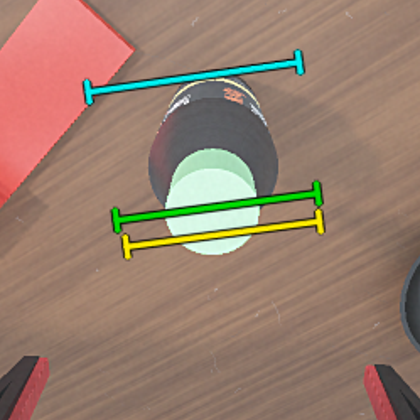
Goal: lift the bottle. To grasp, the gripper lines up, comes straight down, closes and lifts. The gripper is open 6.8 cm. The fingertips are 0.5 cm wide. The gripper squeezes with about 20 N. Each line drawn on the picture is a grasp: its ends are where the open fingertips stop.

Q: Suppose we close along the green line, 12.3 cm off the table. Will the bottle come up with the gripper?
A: Yes.
